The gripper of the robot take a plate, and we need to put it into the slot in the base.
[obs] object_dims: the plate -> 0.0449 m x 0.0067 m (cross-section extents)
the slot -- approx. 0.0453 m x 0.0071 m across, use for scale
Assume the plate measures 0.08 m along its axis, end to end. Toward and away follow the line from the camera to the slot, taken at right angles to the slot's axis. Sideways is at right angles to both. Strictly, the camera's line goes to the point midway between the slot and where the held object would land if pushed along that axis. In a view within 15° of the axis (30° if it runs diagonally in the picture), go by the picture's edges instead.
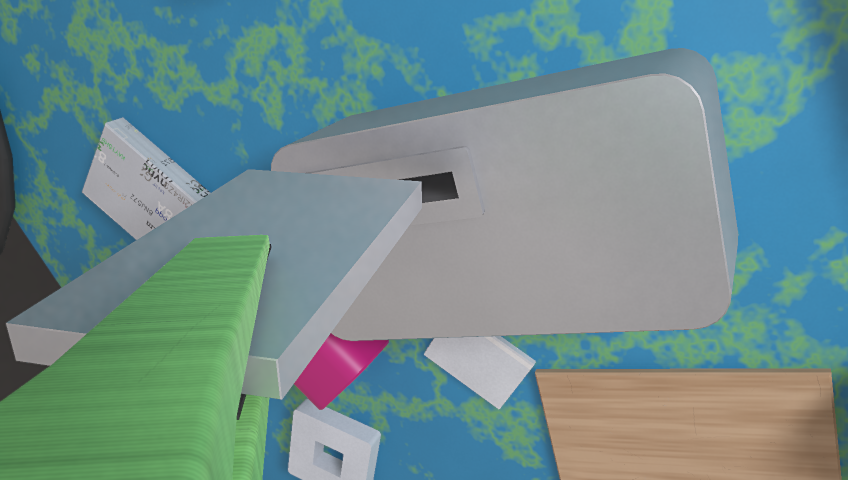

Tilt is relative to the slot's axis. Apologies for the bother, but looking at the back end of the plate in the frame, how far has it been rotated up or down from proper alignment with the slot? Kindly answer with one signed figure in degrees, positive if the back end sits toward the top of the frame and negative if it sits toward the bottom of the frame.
-5°
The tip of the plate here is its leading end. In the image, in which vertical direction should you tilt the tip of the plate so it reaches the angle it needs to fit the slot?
Down
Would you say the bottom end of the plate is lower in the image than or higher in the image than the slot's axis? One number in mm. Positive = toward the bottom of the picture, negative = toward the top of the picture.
-8
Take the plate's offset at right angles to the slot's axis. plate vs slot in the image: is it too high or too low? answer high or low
high
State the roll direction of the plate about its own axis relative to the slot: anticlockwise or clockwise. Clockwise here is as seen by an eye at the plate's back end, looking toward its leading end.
Clockwise
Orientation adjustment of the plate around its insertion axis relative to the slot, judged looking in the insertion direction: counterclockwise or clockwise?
counterclockwise
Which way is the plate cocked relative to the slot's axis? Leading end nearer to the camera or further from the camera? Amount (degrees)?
Further, 9°
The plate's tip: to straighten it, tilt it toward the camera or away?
Toward, by 9°.
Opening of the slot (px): x=378, y=196
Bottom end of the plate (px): x=333, y=188
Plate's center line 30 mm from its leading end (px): x=281, y=233
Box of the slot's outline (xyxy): [306, 171, 458, 217]
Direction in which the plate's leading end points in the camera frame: [0.24, -0.38, 0.89]
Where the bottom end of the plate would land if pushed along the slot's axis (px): x=363, y=169
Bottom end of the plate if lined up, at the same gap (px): x=350, y=216
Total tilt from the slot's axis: 10°
